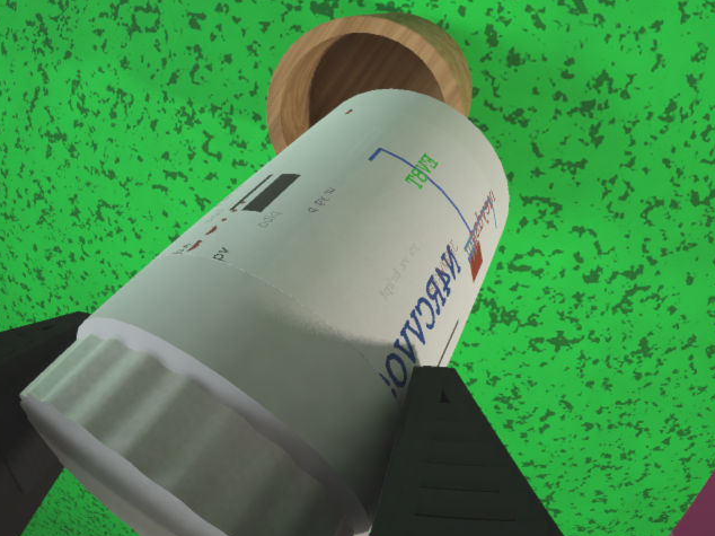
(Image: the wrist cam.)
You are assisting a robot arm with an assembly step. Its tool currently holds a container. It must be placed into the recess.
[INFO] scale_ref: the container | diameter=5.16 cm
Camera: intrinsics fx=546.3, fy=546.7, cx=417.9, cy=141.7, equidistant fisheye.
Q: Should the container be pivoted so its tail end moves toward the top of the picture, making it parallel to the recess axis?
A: Yes
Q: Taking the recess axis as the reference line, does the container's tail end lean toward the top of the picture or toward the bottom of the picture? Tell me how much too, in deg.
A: 12 deg down
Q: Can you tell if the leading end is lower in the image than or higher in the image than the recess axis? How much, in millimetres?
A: 9 mm lower
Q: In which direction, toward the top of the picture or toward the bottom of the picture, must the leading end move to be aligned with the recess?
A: Up
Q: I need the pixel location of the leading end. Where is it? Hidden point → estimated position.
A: [408, 184]
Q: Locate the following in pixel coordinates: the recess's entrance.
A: [360, 119]
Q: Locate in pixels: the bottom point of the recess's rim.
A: [362, 200]
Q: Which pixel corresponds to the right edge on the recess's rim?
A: [446, 121]
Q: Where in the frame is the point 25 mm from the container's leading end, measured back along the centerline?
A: [365, 242]
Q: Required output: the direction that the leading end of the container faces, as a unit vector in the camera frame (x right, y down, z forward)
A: [0.34, -0.42, 0.84]
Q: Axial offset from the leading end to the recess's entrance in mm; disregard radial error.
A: 34 mm
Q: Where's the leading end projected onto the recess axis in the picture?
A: [327, 147]
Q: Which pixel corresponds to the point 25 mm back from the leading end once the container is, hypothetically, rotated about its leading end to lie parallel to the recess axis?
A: [389, 223]
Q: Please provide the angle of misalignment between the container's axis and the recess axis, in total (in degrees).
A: 17
